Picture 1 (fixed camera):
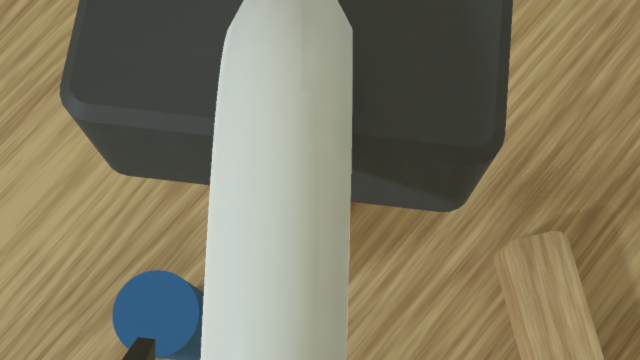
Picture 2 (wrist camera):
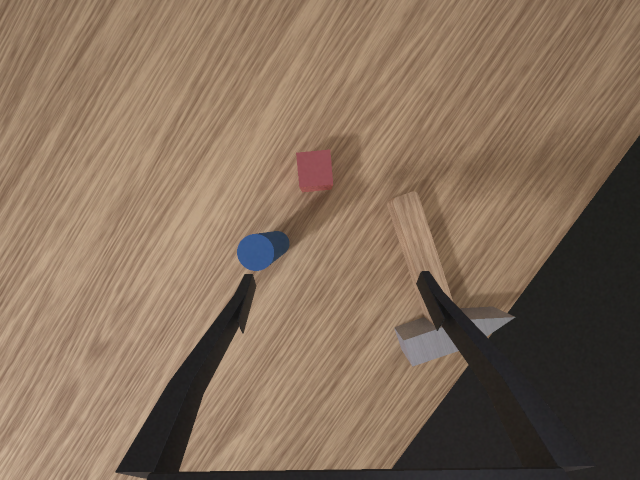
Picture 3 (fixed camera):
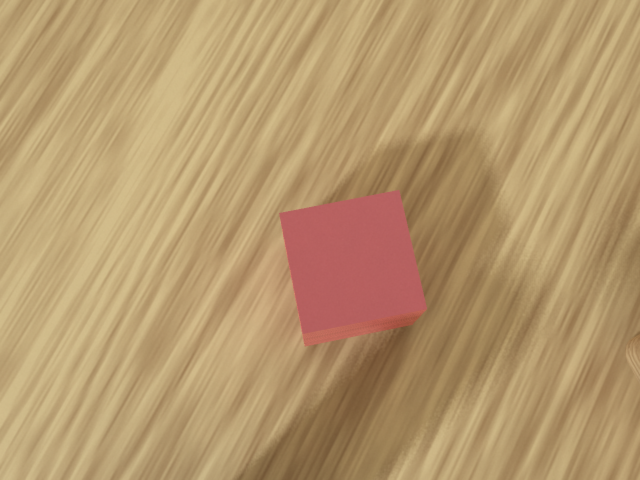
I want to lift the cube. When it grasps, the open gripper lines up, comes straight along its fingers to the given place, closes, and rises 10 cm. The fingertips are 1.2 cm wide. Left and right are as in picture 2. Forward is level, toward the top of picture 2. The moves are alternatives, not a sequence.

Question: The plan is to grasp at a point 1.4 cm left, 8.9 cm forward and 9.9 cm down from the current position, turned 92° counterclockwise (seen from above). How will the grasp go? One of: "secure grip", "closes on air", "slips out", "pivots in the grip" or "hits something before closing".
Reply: secure grip

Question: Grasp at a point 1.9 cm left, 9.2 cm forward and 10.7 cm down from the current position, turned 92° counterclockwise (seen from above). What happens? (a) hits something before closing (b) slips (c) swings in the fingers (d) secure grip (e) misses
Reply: d

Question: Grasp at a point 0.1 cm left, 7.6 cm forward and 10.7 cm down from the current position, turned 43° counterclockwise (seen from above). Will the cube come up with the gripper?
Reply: No.
